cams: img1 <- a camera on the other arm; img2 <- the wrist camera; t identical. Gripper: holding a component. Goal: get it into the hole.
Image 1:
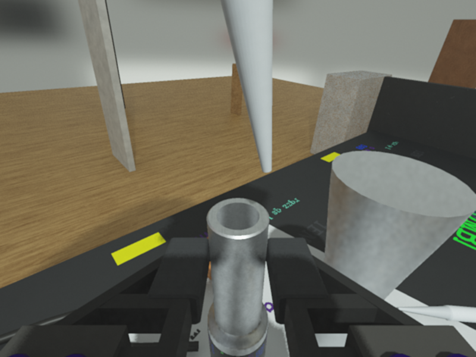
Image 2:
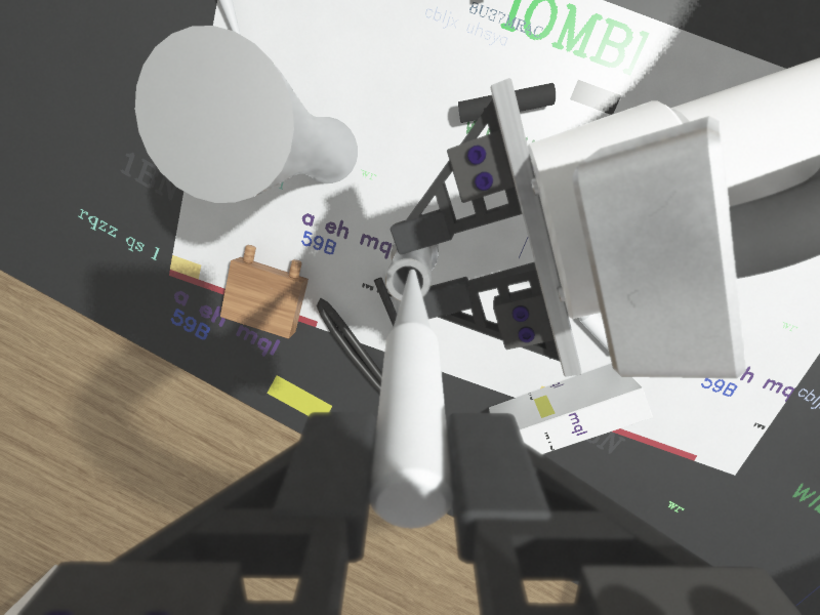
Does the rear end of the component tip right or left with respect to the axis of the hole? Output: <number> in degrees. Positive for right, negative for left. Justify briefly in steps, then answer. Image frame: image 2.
Leading end at (412, 272)
50 mm back along its center line: (411, 375)
If it were straight, that would be at (397, 338)
The difference has a component of 14.0 px right
At about 5.38 px/mm, that's 14.0 / 5.38 = 2.6 mm
Its rear end leans asin(2.6 / 50) = 3° that way, so its leading end points left
Answer: 3
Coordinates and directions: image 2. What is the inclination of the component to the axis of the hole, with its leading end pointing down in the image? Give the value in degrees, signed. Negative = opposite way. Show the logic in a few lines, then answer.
Leading end at (412, 272)
50 mm back along its center line: (411, 375)
If it were straight, that would be at (397, 338)
The difference has a component of 37.7 px down in the image
At about 4.9 px/mm, that's 37.7 / 4.9 = 7.7 mm
Its rear end leans asin(7.7 / 50) = 9° that way, so its leading end points up in the image
Answer: -9
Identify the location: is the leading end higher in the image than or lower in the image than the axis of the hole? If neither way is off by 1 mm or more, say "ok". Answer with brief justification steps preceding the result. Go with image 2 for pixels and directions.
Leading end at (412, 272), hole at (407, 281)
Gap along the axis ≈ 14.9 mm
Pushed straight in, it lands at (414, 261)
Its miss has a component of 20.0 px up in the image
Scale that way ≈ 2.96 px/mm
Offset = 20.0 / 2.96 = 6.8 mm
Answer: higher
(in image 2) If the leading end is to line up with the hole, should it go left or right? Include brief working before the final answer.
Leading end at (412, 272), hole at (407, 281)
Gap along the axis ≈ 14.9 mm
Pushed straight in, it lands at (414, 261)
Its miss has a component of 7.0 px right
Scale that way ≈ 3.03 px/mm
Offset = 7.0 / 3.03 = 2.3 mm
Answer: left
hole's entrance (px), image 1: (238, 215)
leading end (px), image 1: (266, 170)
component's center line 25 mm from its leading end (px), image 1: (249, 21)
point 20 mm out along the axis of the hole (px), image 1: (238, 137)
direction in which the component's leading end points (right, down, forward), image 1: [0.16, 0.85, 0.50]
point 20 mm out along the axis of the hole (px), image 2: (403, 299)
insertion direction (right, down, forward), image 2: [0.06, -0.32, 0.95]
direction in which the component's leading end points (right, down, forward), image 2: [0.01, -0.46, 0.89]
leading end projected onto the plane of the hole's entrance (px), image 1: (262, 227)
